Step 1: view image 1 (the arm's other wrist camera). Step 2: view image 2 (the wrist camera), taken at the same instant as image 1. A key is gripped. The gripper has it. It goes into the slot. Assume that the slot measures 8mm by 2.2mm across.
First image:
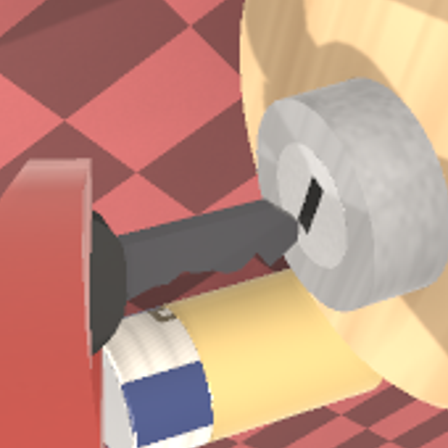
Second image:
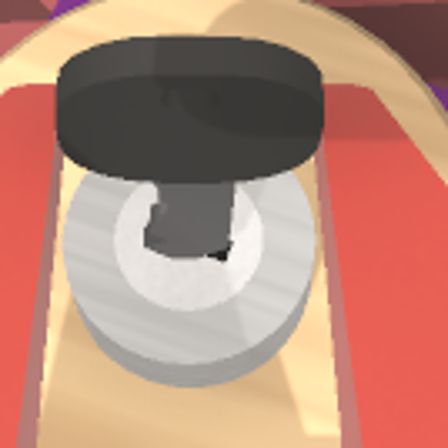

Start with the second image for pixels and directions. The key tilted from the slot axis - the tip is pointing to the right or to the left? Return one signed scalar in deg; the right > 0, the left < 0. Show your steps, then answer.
Tip at [183, 248]
30 mm back along its center line: [189, 105]
If it were straight, that would be at [167, 107]
The difference has a component of 22.1 px to the right
At about 14.31 px/mm, that's 22.1 / 14.31 = 1.5 mm
Its tail end leans asin(1.5 / 30) = 3° that way, so its tip points to the left
Answer: -3

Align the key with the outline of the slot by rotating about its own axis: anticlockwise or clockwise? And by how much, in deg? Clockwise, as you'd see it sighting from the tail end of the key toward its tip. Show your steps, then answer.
Across its tip, its midline runs from [171, 248] to [196, 248]
Matched to the slot, that would run from [171, 244] to [195, 253]
So it's rolled about 21° anticlockwise
Answer: 21° clockwise

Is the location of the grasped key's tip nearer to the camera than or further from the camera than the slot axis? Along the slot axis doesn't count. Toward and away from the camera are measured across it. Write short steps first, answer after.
The second image: tip at [183, 248], slot at [188, 237]
The first image: tip at [293, 227], slot at [310, 205]
Let g be the gap along the axis, d the offset away from the second image's camera, and s the offset to the right in the second image
s ≈ -0.5 mm
In the second image it looks -0.9 mm out along the axis: 0.33 g + 0.94 d + 0.01 s = -0.9
In the first image it looks 2.2 mm out along the axis: 0.9 g + 0.36 d - 0.24 s = 2.2
Solving: g = 3.1 mm, d = -2.1 mm
Answer: nearer
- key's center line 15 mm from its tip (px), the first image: [158, 262]
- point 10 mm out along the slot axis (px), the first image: [223, 232]
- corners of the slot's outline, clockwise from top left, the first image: [313, 174], [324, 190], [307, 235], [297, 219]
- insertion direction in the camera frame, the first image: [0.95, -0.27, 0.18]
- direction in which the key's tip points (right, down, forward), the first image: [0.95, -0.22, 0.20]
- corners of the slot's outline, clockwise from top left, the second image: [152, 212], [233, 241], [225, 263], [143, 234]
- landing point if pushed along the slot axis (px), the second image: [185, 260]
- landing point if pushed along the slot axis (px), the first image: [321, 218]
